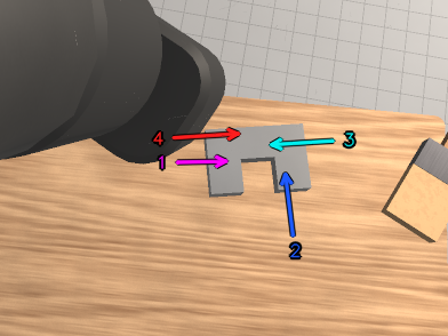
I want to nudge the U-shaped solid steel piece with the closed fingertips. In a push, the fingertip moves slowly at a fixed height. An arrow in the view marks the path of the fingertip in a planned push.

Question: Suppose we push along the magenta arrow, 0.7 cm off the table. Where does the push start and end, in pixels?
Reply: From [177, 162] to [225, 161]

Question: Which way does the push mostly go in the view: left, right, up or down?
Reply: right

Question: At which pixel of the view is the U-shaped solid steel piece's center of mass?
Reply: [255, 157]

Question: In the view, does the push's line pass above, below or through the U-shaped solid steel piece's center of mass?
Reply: Through it

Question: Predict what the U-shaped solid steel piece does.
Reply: It slides along with almost no turn.
